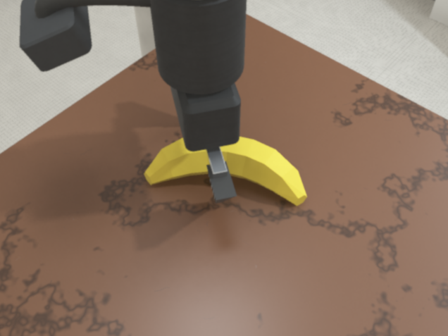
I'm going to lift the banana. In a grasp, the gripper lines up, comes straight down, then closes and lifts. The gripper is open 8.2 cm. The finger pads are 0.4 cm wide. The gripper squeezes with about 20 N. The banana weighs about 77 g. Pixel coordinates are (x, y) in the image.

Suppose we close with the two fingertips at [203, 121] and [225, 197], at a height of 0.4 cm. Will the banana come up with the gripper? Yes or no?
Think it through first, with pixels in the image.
Way in: clear.
The fingers overlap it by 2.6 cm from their tips.
Width at the pads: 3.7 cm
Once gripped, the pads press on it about 10° from head-on.
Weight: about 77 g
Center of mass: [227, 161], 1.2 cm horizontally from the middle of where it's gripped
The pads can hold that.
Answer: Yes
